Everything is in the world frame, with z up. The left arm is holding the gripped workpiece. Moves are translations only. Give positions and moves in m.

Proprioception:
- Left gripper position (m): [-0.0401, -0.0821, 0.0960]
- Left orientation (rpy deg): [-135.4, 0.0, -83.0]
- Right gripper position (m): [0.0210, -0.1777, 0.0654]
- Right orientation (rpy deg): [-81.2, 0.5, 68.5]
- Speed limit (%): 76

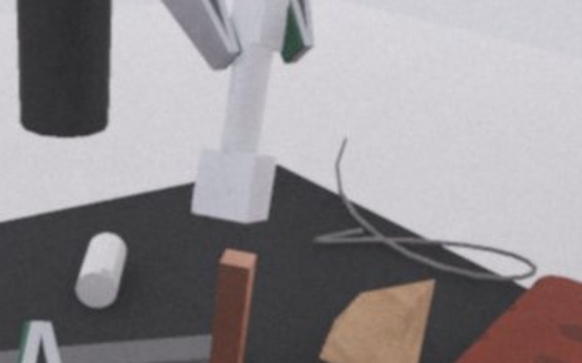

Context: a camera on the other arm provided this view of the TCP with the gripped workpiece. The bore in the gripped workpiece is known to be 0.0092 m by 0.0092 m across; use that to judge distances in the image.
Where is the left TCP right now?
[-0.0401, -0.0821, 0.0960]
